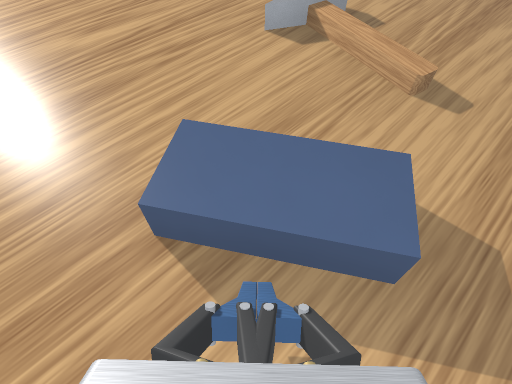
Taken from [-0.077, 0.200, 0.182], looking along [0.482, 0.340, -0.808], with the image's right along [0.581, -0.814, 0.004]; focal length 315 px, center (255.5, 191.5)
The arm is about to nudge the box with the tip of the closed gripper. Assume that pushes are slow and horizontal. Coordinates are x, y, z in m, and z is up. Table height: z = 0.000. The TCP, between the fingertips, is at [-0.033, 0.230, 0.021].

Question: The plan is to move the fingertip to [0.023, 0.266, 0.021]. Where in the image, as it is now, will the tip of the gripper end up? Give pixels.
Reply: [260, 188]

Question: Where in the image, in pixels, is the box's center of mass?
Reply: [280, 195]

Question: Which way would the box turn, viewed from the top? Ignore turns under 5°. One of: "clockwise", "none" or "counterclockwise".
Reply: clockwise
